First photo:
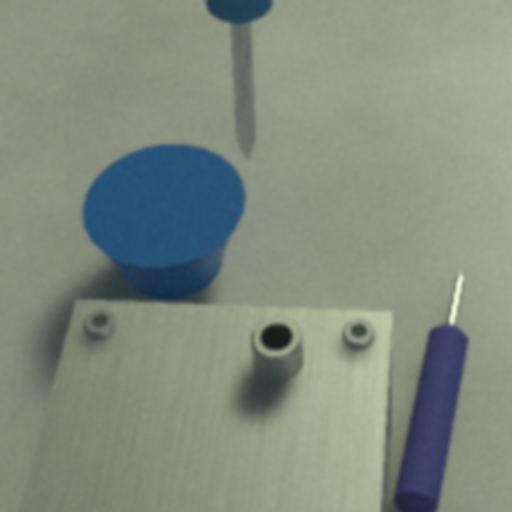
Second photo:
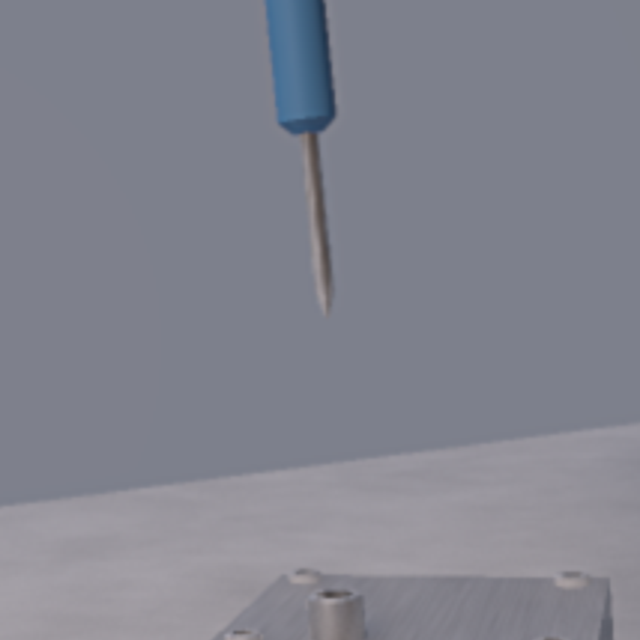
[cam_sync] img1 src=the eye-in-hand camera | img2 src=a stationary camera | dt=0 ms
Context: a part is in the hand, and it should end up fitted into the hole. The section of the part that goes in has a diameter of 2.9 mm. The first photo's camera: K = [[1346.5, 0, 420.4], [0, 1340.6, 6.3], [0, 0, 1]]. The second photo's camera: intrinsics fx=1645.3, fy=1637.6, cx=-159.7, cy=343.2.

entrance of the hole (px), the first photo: [276, 336]
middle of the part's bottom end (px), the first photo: [247, 158]
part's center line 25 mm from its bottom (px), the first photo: [241, 32]
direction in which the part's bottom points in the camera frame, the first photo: [-0.05, 0.75, 0.66]
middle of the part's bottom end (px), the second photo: [327, 318]
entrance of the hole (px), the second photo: [334, 594]
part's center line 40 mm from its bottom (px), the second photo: [300, 59]
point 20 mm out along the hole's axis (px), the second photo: [325, 467]
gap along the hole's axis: 43.1 mm
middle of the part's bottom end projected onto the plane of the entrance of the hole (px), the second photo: [347, 595]
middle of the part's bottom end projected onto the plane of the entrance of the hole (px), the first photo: [264, 334]

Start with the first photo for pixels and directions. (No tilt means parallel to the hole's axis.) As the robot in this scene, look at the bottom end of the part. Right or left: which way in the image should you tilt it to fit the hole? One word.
right

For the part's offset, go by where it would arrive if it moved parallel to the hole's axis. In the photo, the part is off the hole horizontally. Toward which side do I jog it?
The right side

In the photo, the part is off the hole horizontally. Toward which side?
The left side

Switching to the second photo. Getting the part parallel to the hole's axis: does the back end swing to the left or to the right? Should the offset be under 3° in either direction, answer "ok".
ok
